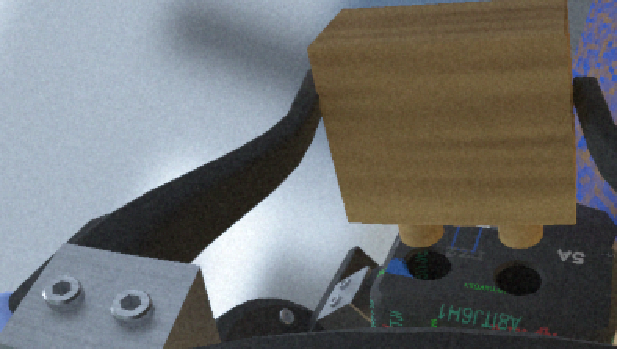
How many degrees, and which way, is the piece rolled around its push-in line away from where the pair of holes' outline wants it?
4° counterclockwise.
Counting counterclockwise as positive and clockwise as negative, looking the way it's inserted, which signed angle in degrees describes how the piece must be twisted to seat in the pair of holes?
-4°
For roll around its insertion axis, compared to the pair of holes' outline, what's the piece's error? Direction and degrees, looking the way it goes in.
Counterclockwise 4°
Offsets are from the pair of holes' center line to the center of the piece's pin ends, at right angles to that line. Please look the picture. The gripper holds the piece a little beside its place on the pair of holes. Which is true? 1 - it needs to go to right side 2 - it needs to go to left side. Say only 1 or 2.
1
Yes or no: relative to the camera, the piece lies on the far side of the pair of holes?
No
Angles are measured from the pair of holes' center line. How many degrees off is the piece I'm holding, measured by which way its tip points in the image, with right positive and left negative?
9°
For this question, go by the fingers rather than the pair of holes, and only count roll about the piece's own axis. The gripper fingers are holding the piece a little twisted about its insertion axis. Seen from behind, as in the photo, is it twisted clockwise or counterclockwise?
Clockwise
